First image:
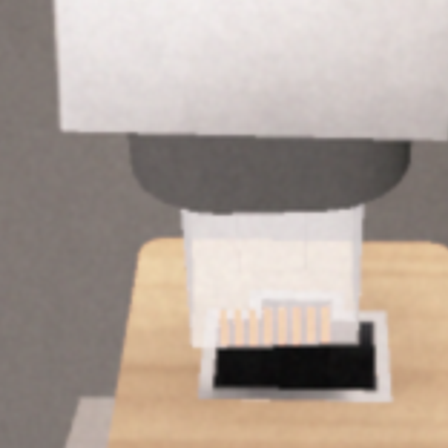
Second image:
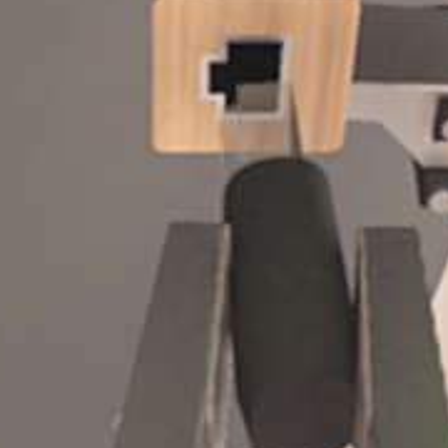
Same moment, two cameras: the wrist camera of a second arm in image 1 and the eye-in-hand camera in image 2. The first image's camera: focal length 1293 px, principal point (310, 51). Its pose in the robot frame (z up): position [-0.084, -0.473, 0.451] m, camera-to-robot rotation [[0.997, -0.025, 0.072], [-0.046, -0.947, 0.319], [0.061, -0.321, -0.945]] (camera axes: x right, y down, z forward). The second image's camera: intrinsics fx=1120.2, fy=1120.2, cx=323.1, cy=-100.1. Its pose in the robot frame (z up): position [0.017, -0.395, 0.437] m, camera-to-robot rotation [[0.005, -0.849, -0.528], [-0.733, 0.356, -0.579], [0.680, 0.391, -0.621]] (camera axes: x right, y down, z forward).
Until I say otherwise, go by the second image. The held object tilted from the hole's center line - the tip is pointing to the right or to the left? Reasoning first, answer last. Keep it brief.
Tip at (264, 117)
30 mm back along its center line: (290, 323)
If it were straight, that would be at (276, 320)
The difference has a component of 13.7 px to the right
At about 9.82 px/mm, that's 13.7 / 9.82 = 1.4 mm
Its back end leans asin(1.4 / 30) = 3° that way, so its tip points to the left
Final answer: Left

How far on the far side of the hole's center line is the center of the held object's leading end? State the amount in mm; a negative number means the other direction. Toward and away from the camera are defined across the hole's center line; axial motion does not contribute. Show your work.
The second image: tip at (264, 117), hole at (253, 77)
The first image: tip at (274, 312), hole at (295, 354)
Let g be the gap along the axis, d the offset away from the second image's camera, and s the offset to the right in the second image
s ≈ 1.1 mm
In the second image it looks 5.0 mm out along the axis: 0.65 g + 0.76 d = 5.0
In the first image it looks -1.6 mm across the axis (right is positive): -1.0 d + 0.1 s = -1.6
Solving: g = 5.7 mm, d = 1.7 mm
Final answer: 1.7

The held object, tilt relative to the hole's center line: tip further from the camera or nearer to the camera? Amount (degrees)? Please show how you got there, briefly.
If it were straight, the held object would be seen about 43° from end-on
It's seen about 44° from end-on
Its back end leans 44 - 43 = 1° further from the camera, so its tip points nearer to the camera
Final answer: 1° nearer
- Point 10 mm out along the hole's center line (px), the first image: (297, 254)
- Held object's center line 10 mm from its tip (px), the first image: (272, 210)
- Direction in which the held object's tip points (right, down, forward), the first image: [0.00, 0.81, 0.59]
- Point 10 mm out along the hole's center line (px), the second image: (255, 132)
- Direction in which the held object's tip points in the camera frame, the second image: [-0.13, -0.54, 0.83]
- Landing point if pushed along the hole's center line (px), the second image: (262, 87)
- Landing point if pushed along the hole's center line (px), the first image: (273, 366)

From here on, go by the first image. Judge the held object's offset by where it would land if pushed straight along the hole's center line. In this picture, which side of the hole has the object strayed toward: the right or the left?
It has strayed toward the left.
